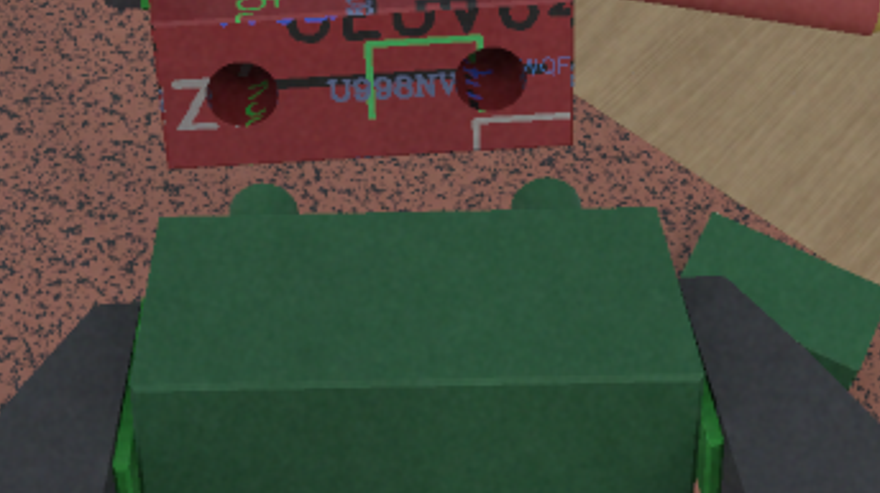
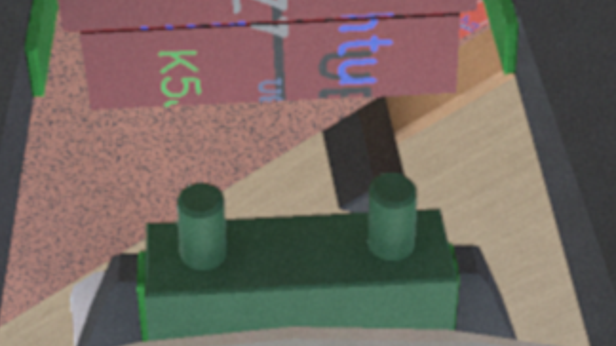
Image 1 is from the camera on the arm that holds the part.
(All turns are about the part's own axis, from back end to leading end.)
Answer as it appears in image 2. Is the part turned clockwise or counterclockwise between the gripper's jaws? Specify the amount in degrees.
2° counterclockwise
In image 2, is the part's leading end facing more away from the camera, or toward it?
toward
